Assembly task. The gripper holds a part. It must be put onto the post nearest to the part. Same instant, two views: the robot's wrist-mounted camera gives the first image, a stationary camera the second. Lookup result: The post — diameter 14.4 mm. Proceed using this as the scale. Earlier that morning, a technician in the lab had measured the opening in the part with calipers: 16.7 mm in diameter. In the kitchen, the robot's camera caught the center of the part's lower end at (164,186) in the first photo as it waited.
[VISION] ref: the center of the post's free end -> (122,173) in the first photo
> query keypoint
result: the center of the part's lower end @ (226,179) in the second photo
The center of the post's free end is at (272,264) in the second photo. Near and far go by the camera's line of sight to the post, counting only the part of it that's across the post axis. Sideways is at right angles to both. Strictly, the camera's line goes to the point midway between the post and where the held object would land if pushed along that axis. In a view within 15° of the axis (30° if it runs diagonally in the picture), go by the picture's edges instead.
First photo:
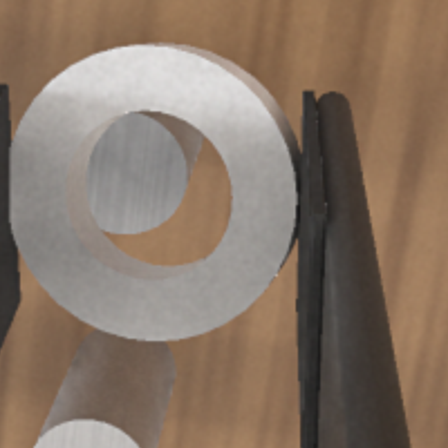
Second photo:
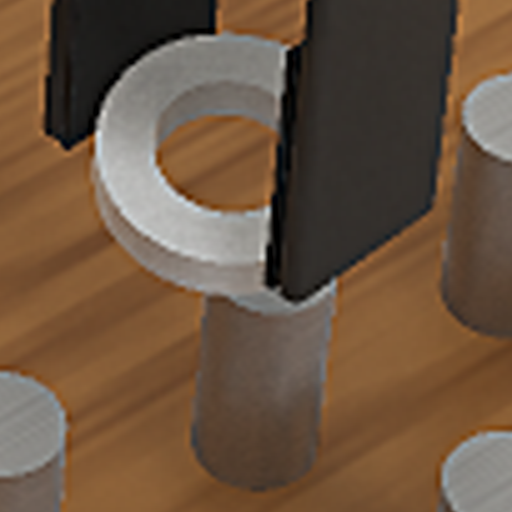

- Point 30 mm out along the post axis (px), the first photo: (69,274)
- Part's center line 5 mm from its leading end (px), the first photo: (151,193)
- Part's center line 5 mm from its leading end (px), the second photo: (229,153)
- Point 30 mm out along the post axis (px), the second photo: (293,66)
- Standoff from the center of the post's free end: 10.1 mm
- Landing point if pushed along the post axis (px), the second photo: (220,244)
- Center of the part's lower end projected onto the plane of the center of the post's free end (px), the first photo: (176,157)
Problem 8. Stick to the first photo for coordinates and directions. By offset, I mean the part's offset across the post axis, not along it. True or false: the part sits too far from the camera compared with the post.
False
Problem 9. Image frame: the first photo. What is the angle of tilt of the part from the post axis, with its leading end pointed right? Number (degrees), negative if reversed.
10.5
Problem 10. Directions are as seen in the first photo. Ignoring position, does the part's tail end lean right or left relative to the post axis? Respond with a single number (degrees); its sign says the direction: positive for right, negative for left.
-10.5
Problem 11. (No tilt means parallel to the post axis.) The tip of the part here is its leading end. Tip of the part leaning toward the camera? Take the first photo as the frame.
No
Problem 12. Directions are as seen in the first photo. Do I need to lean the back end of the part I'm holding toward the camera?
No.
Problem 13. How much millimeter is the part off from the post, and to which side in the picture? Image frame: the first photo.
4.6 mm to the right
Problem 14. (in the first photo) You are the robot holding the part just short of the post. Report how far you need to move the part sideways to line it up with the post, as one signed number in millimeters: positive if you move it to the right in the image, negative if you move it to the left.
-4.6 mm
